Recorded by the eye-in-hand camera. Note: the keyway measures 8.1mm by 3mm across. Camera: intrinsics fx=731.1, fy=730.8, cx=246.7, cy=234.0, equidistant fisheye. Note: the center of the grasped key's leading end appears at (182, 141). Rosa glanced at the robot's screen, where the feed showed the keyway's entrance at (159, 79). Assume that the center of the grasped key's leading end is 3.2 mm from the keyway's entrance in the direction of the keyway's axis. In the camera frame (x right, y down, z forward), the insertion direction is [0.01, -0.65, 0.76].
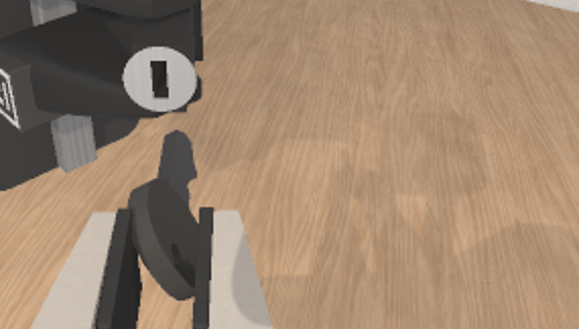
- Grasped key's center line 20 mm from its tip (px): (175, 197)
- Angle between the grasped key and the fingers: 4 degrees
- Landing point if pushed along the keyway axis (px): (183, 132)
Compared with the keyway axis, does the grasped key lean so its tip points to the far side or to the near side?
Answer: Far side
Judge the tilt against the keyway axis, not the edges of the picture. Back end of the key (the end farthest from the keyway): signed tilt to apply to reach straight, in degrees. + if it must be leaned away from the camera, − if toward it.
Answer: 5°
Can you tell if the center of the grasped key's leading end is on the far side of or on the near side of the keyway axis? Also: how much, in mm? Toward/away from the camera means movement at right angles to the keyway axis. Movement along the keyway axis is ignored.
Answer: 10.6 mm to the far side
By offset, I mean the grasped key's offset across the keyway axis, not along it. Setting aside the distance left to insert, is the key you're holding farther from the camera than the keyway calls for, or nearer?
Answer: Farther
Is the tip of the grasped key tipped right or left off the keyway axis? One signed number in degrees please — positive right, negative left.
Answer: -1
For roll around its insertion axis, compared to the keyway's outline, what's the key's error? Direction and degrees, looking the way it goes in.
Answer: Counterclockwise 29°
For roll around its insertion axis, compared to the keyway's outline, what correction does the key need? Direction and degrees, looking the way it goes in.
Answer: Clockwise 29°
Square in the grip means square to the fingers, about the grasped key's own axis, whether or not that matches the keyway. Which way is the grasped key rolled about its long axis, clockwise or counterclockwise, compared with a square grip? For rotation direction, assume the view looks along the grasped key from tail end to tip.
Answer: Counterclockwise
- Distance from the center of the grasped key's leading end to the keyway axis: 12.4 mm
